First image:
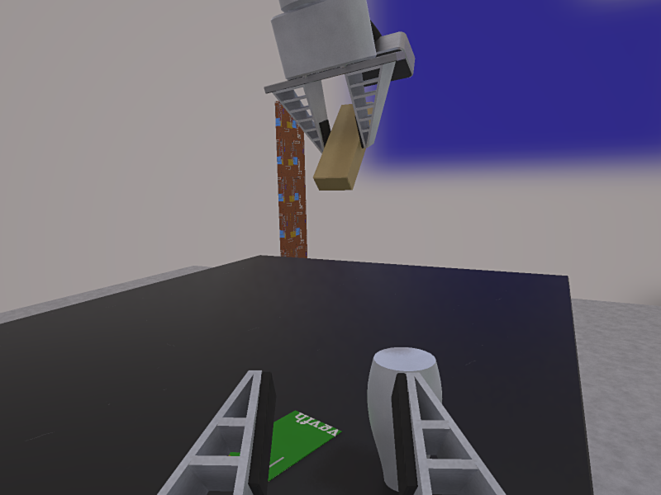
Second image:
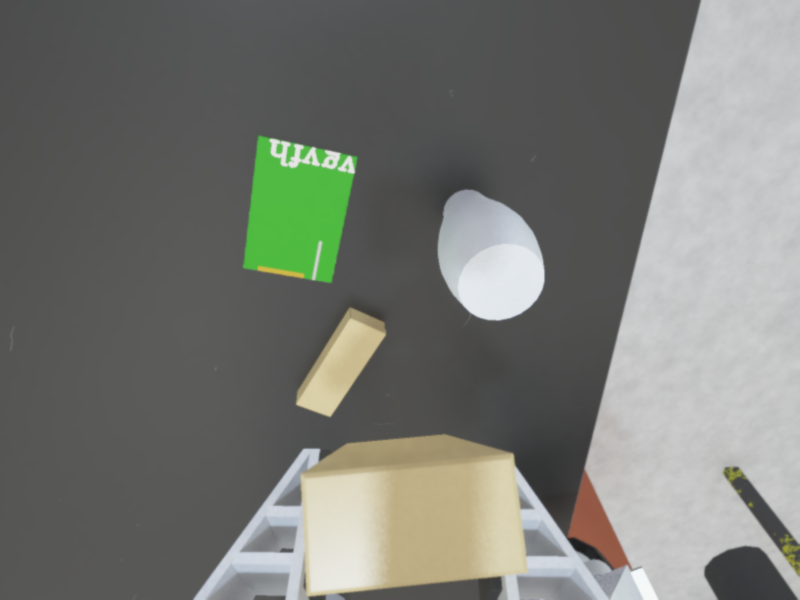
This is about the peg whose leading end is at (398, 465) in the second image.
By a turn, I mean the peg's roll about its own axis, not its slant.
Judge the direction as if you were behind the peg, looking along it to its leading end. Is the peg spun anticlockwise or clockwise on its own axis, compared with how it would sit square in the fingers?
anticlockwise
